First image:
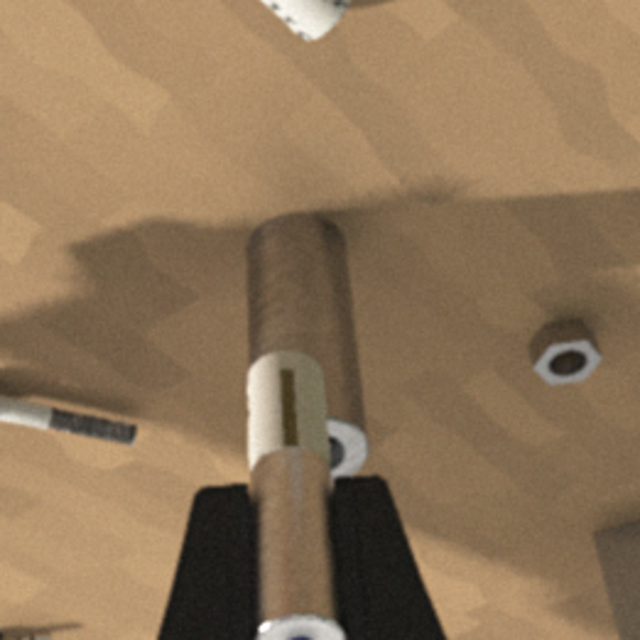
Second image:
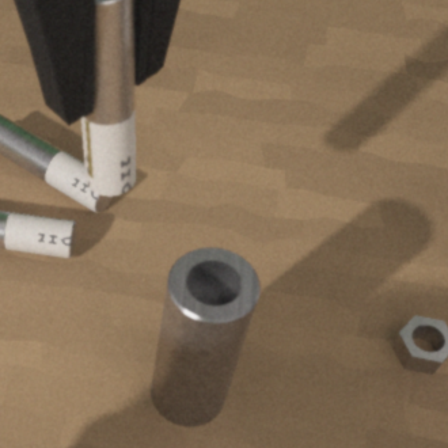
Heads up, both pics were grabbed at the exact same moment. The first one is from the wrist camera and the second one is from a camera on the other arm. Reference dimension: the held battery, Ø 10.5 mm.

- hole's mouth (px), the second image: (214, 282)
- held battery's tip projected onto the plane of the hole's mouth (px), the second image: (109, 206)
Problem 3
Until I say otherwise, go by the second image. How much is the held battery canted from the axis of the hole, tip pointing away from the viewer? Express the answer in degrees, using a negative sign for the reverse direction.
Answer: -4
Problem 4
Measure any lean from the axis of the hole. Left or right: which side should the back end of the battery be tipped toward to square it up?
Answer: Right
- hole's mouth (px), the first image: (310, 454)
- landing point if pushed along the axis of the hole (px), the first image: (283, 332)
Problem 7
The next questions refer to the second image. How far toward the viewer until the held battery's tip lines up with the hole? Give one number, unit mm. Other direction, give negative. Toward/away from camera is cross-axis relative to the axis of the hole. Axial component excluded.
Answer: 17.4
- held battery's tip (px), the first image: (285, 376)
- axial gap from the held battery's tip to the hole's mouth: 8.5 mm
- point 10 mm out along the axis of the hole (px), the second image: (221, 253)
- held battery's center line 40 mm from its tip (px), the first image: (298, 614)
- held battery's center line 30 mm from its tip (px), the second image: (105, 56)
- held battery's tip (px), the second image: (111, 179)
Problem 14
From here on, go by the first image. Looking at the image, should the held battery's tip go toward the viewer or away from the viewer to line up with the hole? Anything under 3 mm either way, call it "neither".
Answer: away
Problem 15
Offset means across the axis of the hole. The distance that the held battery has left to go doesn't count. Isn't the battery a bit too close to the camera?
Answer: Yes
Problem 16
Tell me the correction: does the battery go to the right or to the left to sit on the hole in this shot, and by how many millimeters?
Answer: To the right, 3.0 millimeters
